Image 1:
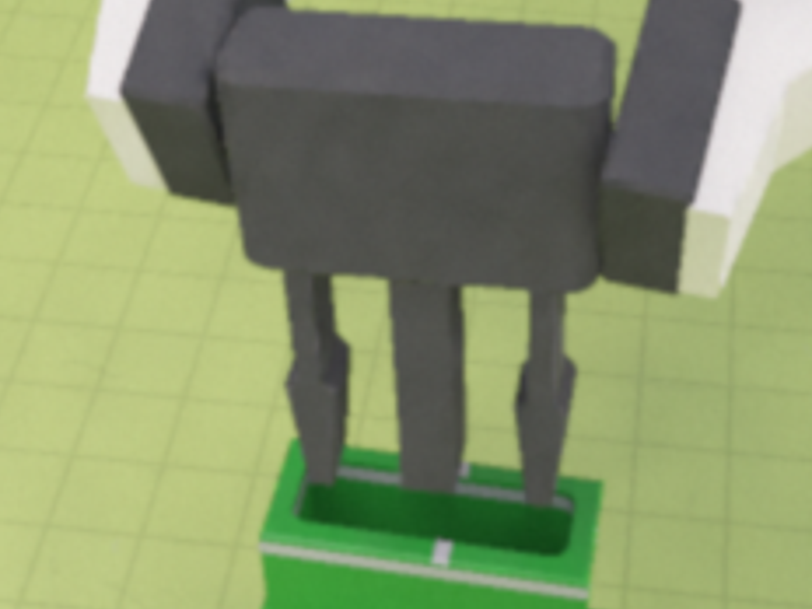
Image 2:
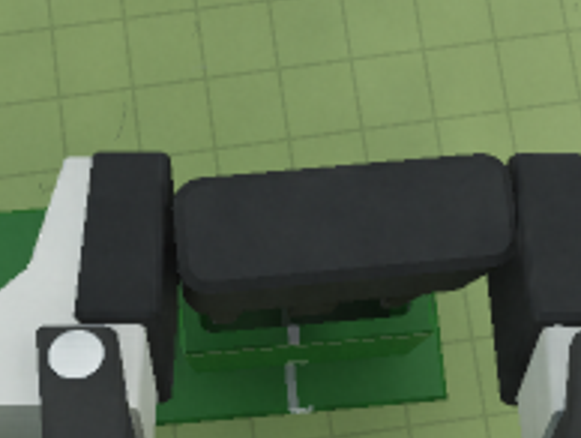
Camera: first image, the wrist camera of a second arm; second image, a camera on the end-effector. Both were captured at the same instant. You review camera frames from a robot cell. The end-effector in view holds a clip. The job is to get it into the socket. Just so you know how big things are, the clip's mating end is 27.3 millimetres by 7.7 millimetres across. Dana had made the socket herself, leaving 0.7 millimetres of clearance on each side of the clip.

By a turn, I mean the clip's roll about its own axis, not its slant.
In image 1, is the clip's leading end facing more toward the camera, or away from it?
away

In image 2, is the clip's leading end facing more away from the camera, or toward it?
away

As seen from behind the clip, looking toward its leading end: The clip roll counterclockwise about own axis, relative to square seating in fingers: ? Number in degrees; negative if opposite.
6
